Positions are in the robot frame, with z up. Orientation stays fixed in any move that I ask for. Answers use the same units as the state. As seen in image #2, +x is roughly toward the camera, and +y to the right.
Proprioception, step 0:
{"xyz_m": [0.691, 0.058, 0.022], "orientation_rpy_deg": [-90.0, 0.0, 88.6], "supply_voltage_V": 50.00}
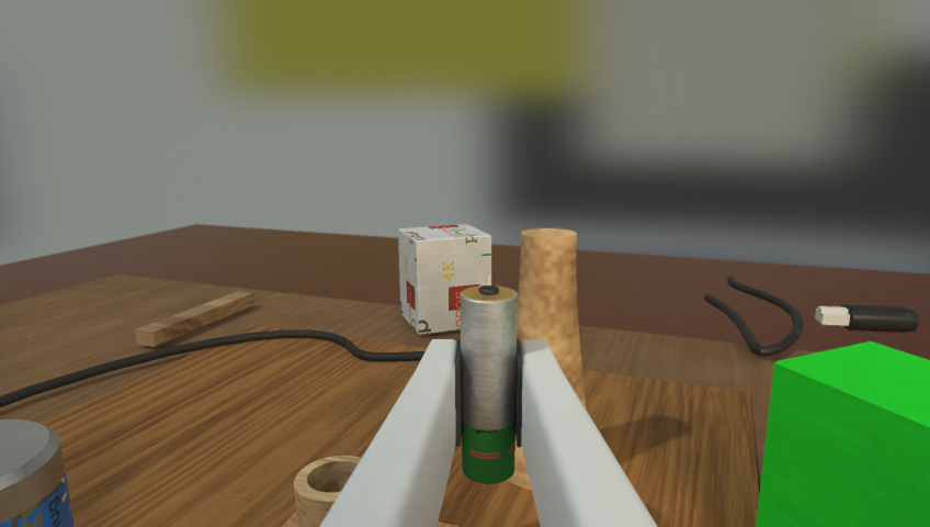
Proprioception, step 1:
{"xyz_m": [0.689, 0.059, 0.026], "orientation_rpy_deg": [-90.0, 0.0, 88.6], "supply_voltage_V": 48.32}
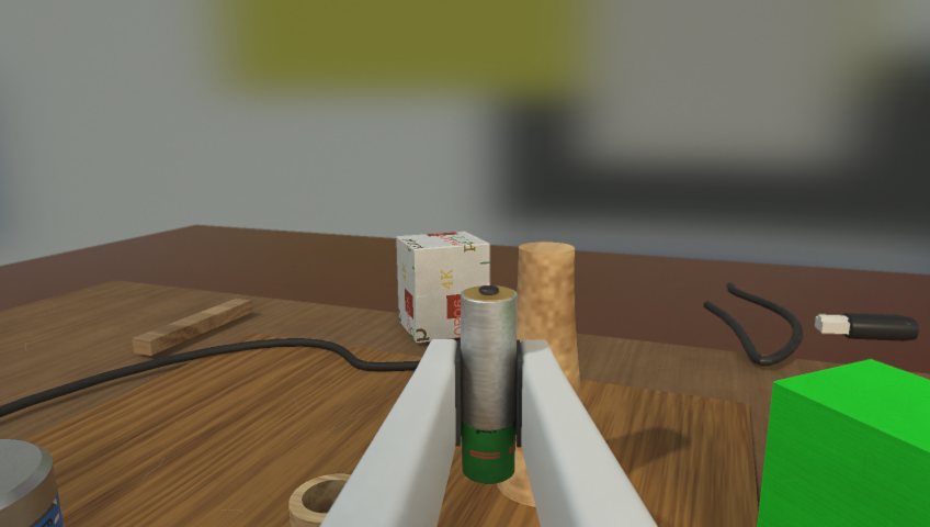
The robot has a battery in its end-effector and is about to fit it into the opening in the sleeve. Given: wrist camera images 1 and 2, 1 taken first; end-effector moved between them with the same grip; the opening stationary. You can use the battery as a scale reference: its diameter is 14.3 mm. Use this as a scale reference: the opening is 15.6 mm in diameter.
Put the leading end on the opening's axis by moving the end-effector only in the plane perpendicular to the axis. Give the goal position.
[0.691, 0.016, 0.026]
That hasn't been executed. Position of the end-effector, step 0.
[0.691, 0.058, 0.022]
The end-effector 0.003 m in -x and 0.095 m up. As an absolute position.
[0.686, 0.059, 0.121]
